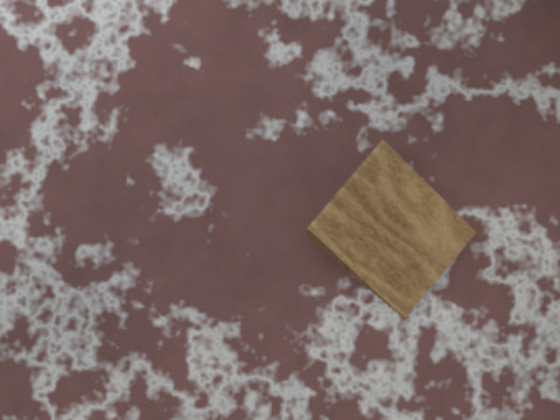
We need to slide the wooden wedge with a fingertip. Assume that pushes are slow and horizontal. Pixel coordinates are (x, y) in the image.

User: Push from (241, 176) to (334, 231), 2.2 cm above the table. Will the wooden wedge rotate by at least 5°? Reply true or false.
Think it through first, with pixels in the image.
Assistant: In the image, it goes mostly right.
The center of mass is at (379, 221). Projected to the push's height, it's at (381, 217).
The push's line passes below the center of mass.
Pushing right, below the center of mass, turns it counterclockwise.
Answer: true
